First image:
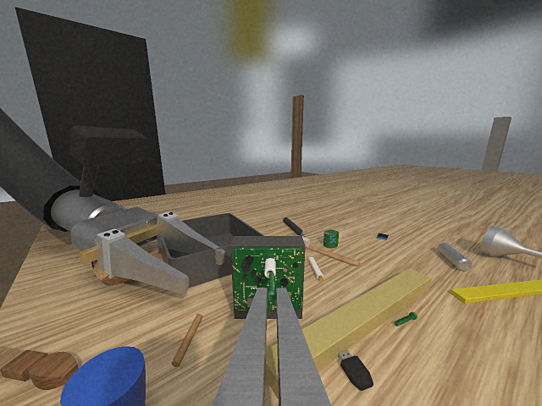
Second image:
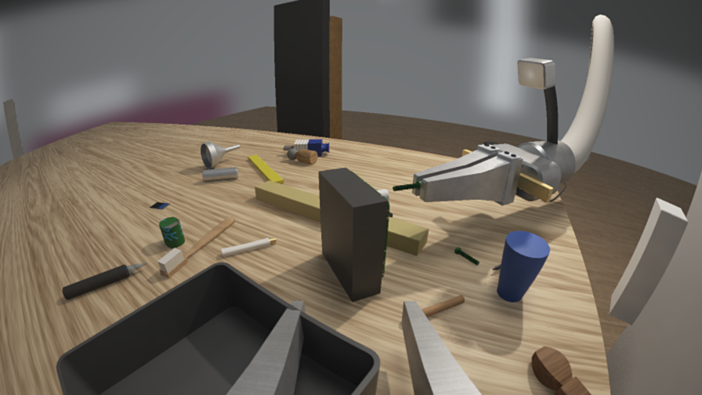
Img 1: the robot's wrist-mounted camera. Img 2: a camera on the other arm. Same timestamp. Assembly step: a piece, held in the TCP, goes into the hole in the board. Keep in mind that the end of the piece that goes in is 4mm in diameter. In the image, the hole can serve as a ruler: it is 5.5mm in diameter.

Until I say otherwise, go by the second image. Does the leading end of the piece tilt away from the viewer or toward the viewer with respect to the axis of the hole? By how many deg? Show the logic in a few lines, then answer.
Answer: Leading end at [393, 188]
20 mm back along its center line: [416, 185]
If it were straight, that would be at [416, 184]
The difference has a component of 0.3 px away from the viewer
At about 0.75 px/mm, that's 0.3 / 0.75 = 0.4 mm
Its rear end leans asin(0.4 / 20) = 1° that way, so its leading end points toward the viewer
So: toward, 1°
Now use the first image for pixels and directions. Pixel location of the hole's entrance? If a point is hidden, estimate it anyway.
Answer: [270, 273]
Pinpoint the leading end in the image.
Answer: [271, 274]
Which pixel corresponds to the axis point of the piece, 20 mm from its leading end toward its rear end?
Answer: [271, 293]
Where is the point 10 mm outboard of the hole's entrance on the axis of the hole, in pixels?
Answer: [270, 281]
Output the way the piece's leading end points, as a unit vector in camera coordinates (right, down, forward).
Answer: [0.00, -0.30, 0.95]
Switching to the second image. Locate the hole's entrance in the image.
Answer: [386, 195]
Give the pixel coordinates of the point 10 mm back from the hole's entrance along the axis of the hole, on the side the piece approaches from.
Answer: [398, 192]
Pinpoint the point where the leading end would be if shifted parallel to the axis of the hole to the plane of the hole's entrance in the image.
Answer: [385, 190]
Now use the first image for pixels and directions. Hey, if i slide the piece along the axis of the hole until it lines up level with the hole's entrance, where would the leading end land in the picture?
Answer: [271, 269]
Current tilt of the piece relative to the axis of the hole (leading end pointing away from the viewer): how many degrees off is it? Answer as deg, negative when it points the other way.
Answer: -2
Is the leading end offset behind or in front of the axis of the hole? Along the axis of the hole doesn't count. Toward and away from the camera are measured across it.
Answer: in front
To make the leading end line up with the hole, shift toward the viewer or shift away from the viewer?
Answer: away
